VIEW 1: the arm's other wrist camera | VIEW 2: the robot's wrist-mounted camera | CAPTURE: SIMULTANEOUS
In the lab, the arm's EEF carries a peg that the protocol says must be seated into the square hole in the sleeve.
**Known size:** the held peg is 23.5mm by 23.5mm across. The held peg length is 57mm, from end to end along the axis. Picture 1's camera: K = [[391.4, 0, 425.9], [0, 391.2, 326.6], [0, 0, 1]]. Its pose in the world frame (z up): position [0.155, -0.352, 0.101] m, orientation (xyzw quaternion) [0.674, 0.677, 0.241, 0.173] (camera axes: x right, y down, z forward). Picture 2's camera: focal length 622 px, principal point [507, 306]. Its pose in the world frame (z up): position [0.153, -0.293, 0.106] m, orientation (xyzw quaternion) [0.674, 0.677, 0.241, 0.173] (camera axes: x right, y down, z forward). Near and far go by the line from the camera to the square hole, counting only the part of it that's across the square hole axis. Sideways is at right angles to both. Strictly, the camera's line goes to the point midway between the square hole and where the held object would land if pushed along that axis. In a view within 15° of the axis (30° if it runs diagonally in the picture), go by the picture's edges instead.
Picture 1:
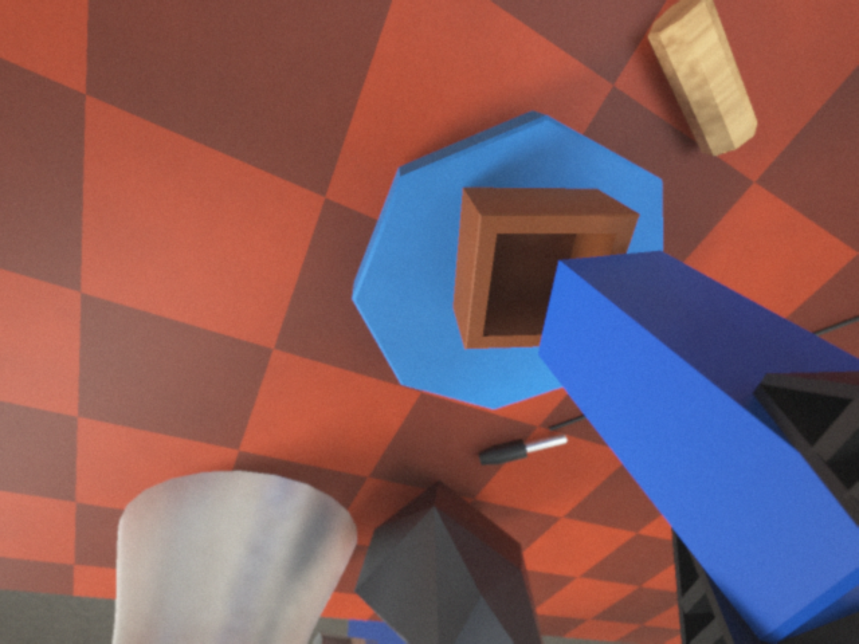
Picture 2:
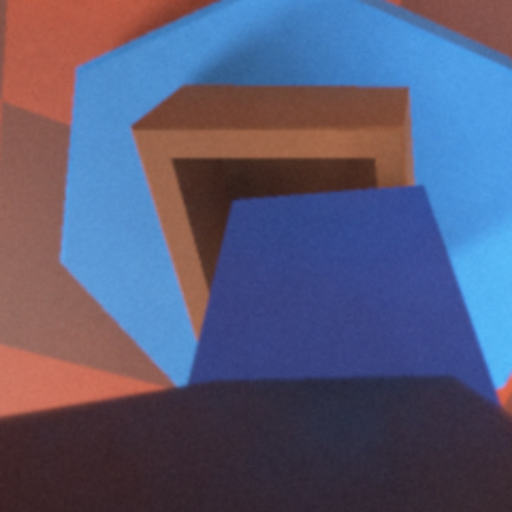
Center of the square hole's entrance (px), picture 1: [545, 288]
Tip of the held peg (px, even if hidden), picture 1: [594, 303]
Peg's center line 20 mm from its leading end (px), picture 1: [659, 359]
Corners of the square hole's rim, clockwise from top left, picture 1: [496, 233], [617, 233], [585, 333], [482, 336]
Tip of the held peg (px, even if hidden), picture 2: [343, 268]
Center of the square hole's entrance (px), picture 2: [290, 245]
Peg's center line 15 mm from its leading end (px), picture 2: [348, 331]
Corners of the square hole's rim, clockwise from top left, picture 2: [170, 157], [375, 157], [389, 317], [216, 321]
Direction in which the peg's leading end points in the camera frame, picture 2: [-0.25, -0.55, 0.80]
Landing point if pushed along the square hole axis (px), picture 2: [349, 243]
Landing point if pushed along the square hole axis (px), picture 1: [580, 287]

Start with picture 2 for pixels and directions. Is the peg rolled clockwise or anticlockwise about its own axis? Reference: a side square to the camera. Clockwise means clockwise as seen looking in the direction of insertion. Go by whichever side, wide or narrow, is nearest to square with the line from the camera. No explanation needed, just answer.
Anticlockwise

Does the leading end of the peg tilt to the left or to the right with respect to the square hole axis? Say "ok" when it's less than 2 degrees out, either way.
Left
